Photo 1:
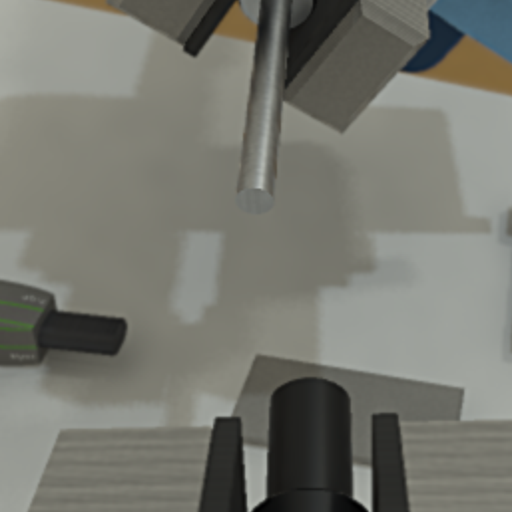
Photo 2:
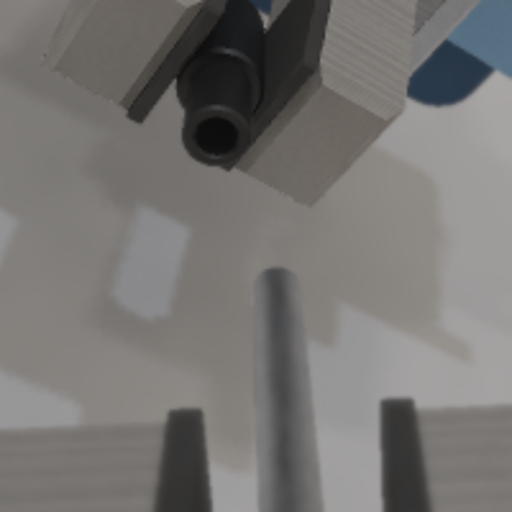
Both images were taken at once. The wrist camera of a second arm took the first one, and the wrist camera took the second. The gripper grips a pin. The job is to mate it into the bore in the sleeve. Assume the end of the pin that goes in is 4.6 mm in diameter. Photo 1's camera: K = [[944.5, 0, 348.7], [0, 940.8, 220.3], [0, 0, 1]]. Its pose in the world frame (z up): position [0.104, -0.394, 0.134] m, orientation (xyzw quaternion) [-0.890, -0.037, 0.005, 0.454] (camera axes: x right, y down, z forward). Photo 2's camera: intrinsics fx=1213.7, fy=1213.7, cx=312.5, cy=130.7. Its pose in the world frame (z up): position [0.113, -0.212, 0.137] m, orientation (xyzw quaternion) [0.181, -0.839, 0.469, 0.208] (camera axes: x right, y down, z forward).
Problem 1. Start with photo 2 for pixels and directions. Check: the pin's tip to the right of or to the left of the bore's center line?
right

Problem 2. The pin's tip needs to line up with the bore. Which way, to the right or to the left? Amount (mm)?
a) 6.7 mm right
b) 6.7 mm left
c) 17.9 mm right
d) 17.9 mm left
b

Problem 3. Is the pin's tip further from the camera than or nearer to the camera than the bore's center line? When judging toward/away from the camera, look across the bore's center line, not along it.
further

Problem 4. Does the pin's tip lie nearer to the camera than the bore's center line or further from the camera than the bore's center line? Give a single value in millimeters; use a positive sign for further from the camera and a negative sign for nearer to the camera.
1.6

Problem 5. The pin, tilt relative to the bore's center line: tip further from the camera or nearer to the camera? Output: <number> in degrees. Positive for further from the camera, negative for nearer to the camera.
7

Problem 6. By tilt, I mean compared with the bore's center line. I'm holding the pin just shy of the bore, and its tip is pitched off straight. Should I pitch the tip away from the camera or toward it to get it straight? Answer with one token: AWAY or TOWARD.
TOWARD

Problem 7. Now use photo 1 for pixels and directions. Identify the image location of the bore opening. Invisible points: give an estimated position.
[310, 399]

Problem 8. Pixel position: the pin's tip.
[254, 201]

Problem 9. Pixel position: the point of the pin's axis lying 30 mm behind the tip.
[272, 42]

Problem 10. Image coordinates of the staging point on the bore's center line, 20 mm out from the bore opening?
[310, 256]

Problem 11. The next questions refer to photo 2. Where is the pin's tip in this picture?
[276, 288]

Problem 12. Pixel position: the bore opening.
[216, 138]

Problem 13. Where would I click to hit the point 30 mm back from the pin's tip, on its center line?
[289, 488]

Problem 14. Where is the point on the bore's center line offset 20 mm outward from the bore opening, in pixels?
[209, 231]

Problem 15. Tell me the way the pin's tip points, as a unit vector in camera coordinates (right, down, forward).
[-0.06, -0.35, 0.93]

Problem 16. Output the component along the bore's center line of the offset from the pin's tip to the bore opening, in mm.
27.4 mm

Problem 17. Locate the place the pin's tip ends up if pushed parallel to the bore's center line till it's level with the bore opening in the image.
[274, 151]

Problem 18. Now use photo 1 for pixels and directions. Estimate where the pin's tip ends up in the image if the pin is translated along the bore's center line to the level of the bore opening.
[241, 388]
